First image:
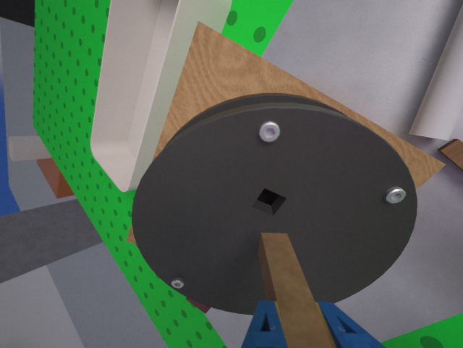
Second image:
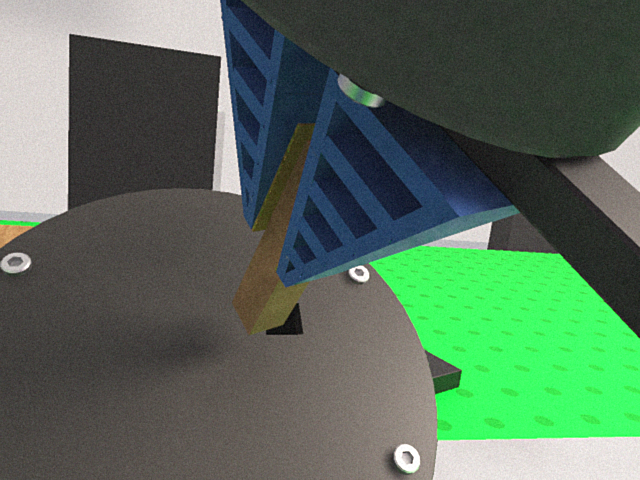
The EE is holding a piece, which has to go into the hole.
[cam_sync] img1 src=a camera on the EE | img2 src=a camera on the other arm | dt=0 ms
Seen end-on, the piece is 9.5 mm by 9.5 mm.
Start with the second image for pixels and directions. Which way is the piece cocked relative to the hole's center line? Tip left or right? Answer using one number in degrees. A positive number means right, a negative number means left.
-7

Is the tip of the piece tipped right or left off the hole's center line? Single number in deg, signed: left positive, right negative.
7

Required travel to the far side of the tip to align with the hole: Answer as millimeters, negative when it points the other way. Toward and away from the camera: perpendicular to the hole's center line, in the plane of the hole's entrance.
8.3

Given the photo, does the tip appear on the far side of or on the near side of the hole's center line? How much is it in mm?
8.3 mm to the near side

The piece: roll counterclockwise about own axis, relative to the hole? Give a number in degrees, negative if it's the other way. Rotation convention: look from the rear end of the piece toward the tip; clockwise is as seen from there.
23

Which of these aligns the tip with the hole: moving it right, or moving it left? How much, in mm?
6.5 mm right

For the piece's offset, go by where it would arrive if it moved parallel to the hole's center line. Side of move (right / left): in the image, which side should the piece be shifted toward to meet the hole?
Right

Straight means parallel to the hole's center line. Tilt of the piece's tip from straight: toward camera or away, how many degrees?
Toward, 3°

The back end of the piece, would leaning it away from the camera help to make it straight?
No
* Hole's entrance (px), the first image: (269, 202)
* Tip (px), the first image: (272, 243)
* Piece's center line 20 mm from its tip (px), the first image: (286, 292)
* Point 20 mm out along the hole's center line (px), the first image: (276, 243)
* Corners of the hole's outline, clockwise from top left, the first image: (264, 188), (287, 198), (273, 215), (251, 206)
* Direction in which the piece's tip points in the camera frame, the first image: [-0.02, -0.39, 0.92]
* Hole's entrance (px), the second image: (283, 318)
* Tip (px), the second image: (257, 313)
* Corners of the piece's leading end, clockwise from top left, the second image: (231, 302), (265, 293), (283, 324), (248, 335)
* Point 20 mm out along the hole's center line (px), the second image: (299, 273)
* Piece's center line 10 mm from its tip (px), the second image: (270, 289)
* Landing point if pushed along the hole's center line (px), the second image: (250, 336)
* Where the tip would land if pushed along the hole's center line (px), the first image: (268, 222)

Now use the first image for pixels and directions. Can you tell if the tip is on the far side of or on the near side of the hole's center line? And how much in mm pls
10.4 mm to the far side

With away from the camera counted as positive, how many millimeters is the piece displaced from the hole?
10.4 mm

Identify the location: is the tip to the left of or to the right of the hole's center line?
Left

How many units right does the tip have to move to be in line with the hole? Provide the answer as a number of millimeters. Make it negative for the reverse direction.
1.5

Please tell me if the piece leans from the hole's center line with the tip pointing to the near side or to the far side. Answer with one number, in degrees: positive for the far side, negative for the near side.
6

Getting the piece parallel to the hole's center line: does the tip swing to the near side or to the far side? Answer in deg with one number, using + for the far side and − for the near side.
-6
